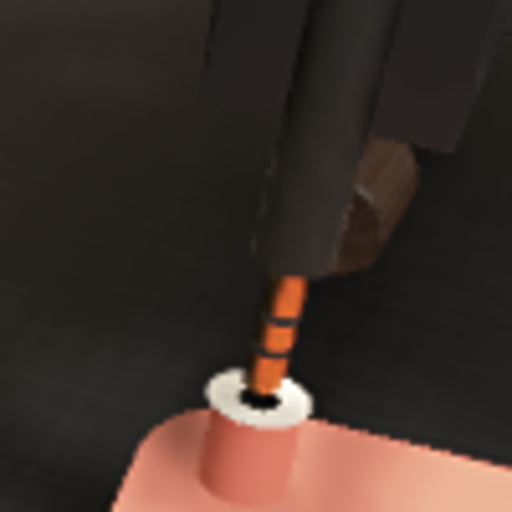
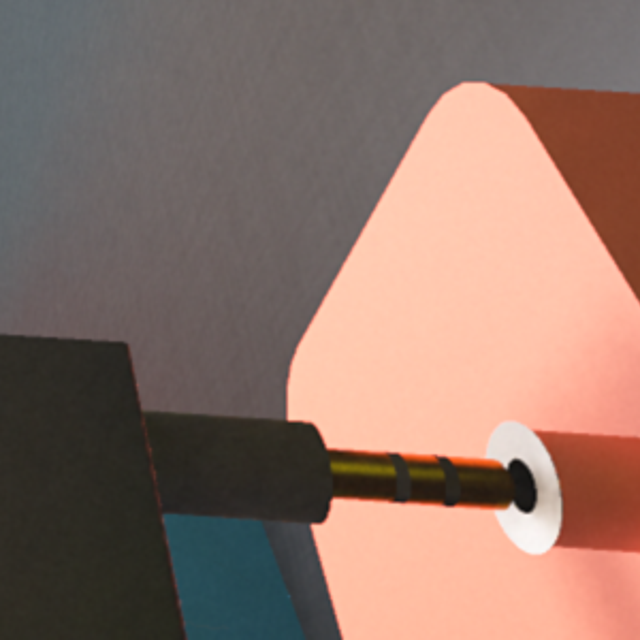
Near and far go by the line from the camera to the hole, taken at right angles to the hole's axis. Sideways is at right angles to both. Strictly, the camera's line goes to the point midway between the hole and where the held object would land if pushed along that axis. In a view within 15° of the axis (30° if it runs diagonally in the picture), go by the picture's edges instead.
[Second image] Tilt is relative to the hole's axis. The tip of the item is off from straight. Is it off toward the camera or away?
toward
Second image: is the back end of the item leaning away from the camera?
yes
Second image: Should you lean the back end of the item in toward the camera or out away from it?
toward
